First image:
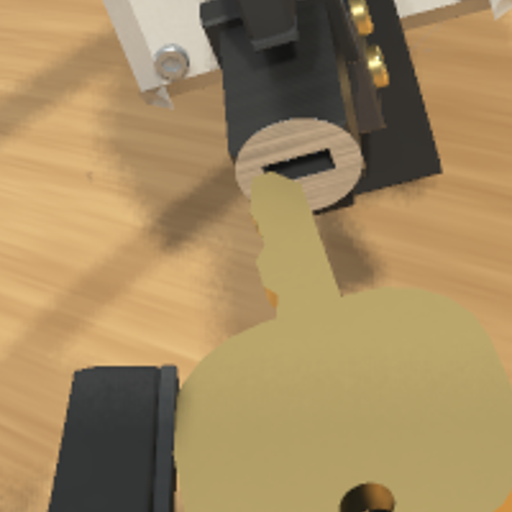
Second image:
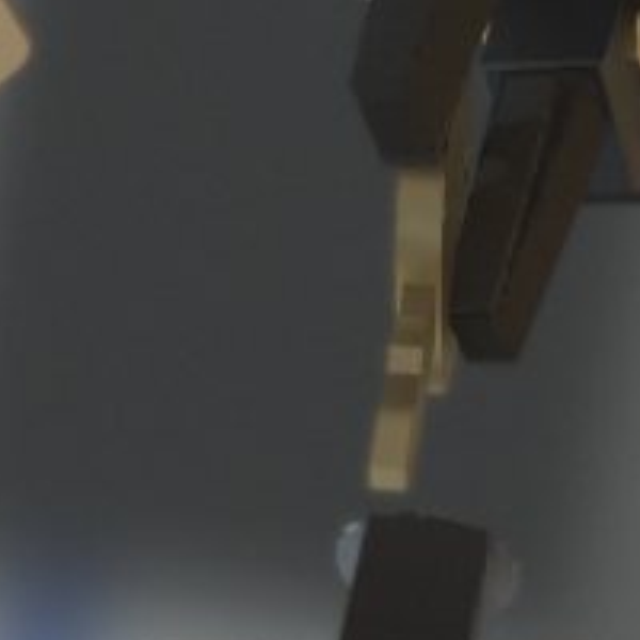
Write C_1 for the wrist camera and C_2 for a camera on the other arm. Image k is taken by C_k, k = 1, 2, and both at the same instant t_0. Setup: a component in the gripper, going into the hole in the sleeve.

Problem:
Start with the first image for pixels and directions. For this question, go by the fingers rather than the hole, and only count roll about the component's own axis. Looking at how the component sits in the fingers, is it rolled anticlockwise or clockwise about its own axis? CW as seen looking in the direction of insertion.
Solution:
Anticlockwise
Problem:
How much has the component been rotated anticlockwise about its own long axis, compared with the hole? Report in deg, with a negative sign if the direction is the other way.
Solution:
-3
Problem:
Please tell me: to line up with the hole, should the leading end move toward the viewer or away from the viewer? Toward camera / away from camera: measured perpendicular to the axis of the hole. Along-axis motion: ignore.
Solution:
Away
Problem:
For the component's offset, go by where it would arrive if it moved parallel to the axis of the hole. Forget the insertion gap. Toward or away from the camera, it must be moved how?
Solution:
Away from the camera
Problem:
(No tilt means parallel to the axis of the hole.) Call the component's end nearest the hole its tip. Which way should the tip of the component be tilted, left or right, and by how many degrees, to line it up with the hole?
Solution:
Right, 8 degrees
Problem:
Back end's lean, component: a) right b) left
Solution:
a
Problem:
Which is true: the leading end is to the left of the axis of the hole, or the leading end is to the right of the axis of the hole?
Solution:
Left
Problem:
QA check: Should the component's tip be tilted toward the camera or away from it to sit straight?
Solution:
The tip should be tilted 4° toward the camera.
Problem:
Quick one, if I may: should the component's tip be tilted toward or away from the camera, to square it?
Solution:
Toward
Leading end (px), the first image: (264, 184)
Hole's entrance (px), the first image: (298, 167)
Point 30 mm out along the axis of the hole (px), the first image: (332, 419)
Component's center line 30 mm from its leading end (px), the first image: (341, 425)
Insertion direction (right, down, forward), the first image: [-0.08, -0.78, 0.61]
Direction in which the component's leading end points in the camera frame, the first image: [-0.20, -0.71, 0.67]
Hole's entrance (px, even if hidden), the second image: (427, 570)
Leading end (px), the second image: (387, 479)
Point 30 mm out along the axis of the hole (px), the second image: (490, 259)
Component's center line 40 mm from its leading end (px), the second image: (447, 162)
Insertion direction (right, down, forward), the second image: [-0.18, 0.83, -0.52]
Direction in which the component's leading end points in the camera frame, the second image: [-0.13, 0.76, -0.64]
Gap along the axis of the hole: 5 mm
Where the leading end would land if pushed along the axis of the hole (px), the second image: (373, 537)
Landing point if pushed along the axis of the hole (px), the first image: (260, 148)
